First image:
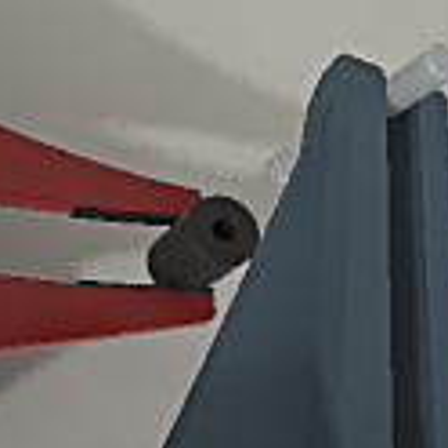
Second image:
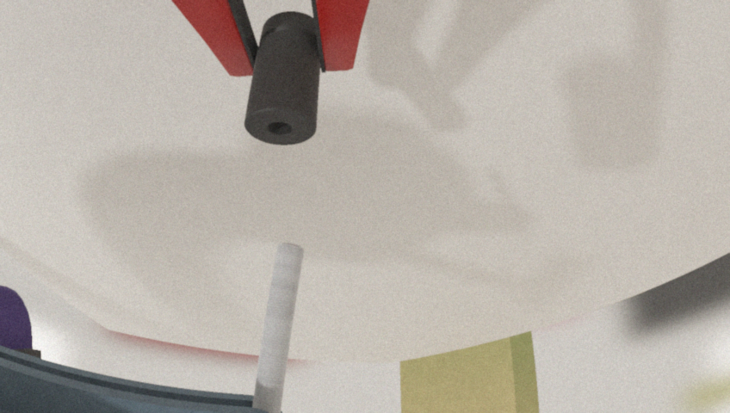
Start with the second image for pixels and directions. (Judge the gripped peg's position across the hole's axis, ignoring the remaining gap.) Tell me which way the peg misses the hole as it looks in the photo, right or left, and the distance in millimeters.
Right, 4 millimeters
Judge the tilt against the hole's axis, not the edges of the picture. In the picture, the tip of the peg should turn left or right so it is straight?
left
